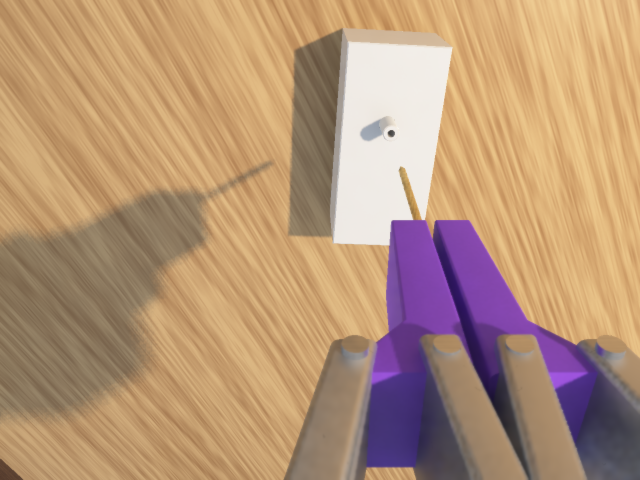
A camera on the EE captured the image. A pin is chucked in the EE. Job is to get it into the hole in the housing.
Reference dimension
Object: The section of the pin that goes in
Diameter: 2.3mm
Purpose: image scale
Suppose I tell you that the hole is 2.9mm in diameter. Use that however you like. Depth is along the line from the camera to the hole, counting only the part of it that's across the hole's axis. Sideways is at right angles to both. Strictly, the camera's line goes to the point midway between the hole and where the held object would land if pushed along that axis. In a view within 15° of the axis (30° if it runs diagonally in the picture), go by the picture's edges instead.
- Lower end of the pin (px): (400, 166)
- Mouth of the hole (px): (391, 133)
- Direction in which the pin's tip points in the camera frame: [0.00, -0.50, 0.87]
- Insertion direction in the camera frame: [-0.02, -0.48, 0.88]
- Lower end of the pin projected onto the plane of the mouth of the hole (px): (390, 139)
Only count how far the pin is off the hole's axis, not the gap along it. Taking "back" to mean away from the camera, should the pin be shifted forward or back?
forward
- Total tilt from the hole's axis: 2°
